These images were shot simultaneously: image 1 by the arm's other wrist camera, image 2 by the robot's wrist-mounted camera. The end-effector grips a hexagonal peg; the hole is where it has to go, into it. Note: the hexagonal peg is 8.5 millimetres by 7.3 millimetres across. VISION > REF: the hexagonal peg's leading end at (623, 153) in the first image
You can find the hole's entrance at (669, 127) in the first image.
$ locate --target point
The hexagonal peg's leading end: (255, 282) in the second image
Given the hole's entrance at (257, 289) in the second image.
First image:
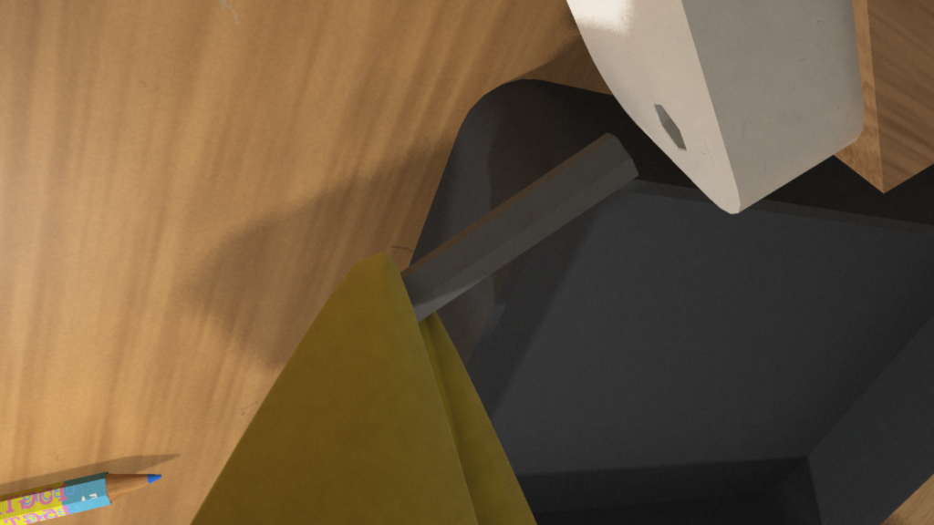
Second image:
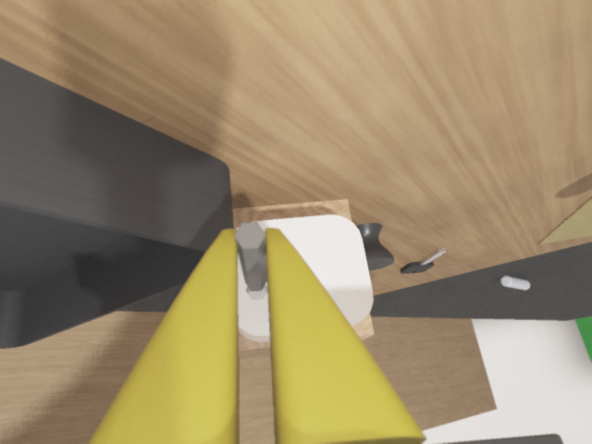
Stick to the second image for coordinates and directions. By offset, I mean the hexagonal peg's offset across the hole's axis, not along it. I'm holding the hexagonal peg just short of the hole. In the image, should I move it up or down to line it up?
down

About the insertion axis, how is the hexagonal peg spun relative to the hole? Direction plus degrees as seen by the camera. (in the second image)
CW 3°

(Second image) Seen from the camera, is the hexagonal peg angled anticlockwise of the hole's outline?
No

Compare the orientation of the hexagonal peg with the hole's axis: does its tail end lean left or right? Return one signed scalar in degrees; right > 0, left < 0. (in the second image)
-1

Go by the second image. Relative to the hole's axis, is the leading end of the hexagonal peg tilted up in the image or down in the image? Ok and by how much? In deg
1 degree up

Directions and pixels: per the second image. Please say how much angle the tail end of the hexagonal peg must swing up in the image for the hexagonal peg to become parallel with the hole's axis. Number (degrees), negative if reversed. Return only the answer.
1
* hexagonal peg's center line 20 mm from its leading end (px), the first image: (516, 225)
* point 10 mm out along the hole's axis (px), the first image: (613, 163)
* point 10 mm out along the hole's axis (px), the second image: (256, 282)
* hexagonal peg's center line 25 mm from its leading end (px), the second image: (253, 264)
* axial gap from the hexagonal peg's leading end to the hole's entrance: 8 mm
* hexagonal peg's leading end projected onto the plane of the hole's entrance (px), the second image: (256, 286)
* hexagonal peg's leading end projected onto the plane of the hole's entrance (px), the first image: (666, 125)
